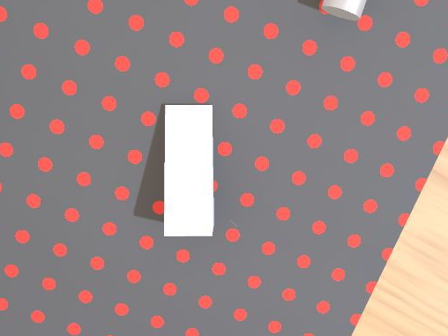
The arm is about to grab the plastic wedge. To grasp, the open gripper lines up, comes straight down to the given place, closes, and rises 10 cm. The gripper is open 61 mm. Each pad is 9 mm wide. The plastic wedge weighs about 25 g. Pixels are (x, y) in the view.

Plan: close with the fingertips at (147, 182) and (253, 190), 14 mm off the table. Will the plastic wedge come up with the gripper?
Yes
